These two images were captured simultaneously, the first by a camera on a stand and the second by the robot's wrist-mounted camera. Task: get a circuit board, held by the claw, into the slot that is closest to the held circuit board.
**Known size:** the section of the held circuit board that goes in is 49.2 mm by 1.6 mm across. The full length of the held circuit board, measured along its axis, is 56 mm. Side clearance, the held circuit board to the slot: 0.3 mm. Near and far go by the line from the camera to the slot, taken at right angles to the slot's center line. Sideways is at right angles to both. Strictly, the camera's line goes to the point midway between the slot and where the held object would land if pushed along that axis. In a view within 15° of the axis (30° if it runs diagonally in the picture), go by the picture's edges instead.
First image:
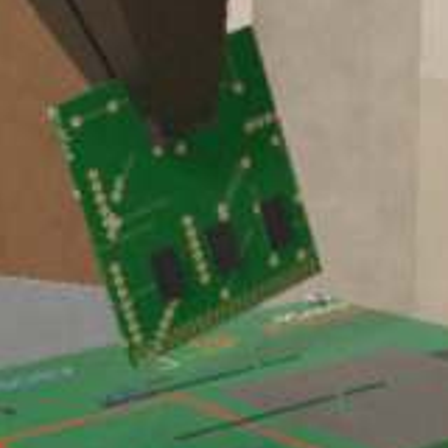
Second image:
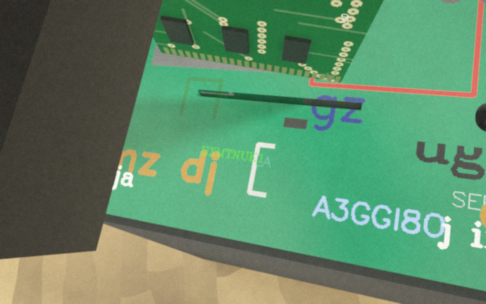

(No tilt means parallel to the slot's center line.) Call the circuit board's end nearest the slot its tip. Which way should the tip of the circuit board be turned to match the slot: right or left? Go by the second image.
Right
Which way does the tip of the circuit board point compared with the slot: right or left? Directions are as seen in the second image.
Left
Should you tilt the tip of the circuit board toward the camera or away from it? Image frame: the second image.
toward
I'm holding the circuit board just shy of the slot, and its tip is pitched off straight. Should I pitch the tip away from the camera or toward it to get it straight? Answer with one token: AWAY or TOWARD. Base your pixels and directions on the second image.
TOWARD
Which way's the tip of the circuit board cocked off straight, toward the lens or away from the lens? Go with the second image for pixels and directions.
Away
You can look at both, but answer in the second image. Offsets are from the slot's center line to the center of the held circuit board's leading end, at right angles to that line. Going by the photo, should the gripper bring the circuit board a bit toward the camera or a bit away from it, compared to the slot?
A bit toward the camera, 6 mm.
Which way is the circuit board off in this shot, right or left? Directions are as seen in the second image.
It's off to the left.
